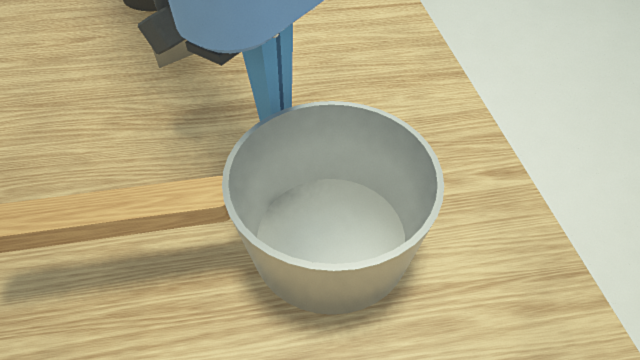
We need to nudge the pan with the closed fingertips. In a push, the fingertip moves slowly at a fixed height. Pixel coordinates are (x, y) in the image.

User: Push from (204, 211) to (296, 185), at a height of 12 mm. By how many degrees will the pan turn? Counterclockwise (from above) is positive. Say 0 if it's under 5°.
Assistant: -30
